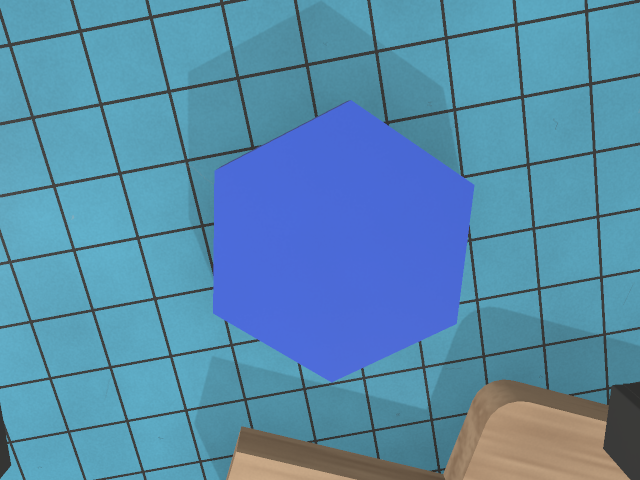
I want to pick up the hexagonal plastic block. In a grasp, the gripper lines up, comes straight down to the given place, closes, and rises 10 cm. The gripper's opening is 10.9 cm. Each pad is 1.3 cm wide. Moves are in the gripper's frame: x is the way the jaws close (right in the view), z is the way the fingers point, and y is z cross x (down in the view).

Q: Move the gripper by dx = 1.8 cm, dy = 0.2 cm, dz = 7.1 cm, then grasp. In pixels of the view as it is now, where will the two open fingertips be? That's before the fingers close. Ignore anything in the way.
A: [192, 301] and [537, 293]

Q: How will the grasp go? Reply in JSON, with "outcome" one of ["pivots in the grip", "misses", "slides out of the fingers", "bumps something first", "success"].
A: {"outcome": "success"}
